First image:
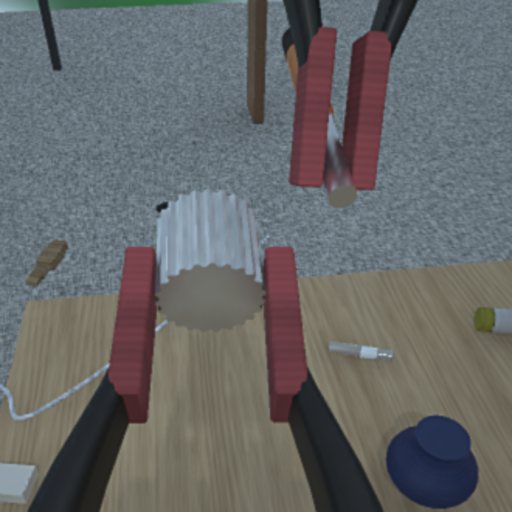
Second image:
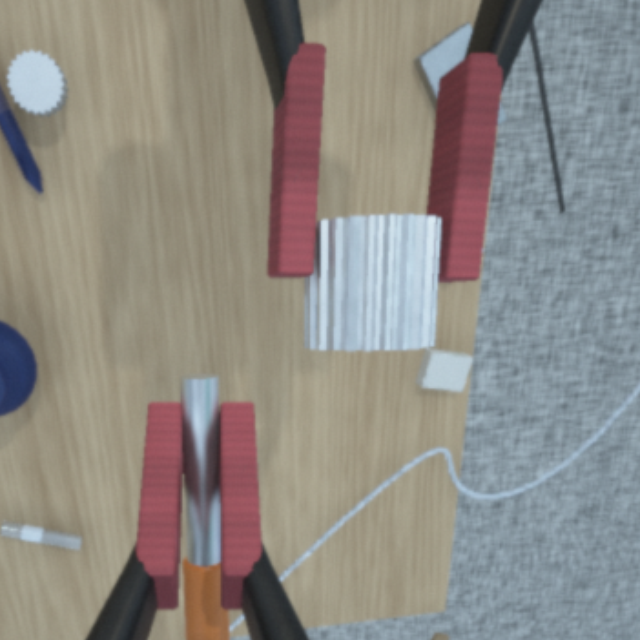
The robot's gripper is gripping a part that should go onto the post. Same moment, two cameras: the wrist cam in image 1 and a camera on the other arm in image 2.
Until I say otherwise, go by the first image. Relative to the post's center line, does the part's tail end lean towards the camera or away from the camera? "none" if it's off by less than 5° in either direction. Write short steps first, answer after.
Leading end at (207, 227)
20 mm back along its center line: (210, 296)
If it were straight, that would be at (211, 294)
The difference has a component of 2.4 px away from the camera
At about 3.25 px/mm, that's 2.4 / 3.25 = 0.7 mm
Its tail end leans asin(0.7 / 20) = 2° that way, so its leading end points towards the camera
Final answer: none
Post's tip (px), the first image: (342, 197)
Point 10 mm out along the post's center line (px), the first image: (351, 226)
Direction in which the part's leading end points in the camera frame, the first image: [-0.06, -0.80, 0.60]
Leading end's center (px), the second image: (367, 346)
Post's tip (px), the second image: (199, 376)
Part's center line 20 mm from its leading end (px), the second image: (371, 229)
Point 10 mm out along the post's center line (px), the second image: (197, 316)
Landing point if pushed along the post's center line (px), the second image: (367, 365)
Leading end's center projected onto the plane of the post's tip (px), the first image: (207, 217)
